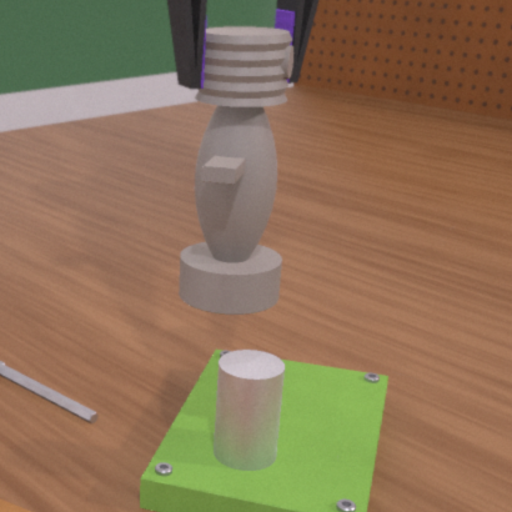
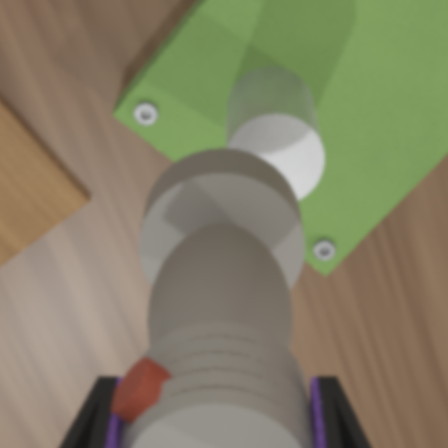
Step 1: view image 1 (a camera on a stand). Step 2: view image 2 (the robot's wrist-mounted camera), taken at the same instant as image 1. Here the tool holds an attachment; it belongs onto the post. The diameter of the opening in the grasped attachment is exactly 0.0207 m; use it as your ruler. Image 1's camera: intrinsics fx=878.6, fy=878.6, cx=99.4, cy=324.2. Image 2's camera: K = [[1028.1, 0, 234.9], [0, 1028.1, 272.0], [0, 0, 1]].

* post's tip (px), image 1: (251, 364)
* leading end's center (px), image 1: (228, 295)
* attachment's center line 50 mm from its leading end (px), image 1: (239, 112)
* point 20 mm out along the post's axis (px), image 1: (256, 301)
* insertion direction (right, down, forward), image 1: [0.00, 0.91, 0.41]
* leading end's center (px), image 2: (222, 220)
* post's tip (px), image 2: (274, 161)
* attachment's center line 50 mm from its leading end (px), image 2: (218, 382)
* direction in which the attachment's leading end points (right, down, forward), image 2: [0.00, -0.47, 0.88]
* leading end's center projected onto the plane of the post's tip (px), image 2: (223, 168)
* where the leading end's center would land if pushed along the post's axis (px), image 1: (223, 371)

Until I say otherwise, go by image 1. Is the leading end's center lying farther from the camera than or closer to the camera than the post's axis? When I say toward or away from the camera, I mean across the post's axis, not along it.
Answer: closer

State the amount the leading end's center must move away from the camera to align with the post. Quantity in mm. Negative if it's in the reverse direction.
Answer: +6.2

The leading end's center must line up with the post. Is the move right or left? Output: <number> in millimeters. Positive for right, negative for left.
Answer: +7.9

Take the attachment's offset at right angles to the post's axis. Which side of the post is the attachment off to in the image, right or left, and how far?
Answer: Left, 7.9 mm

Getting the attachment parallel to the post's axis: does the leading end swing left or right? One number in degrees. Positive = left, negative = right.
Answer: 0

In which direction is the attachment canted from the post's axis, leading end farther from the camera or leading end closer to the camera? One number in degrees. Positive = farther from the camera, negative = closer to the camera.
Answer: 0
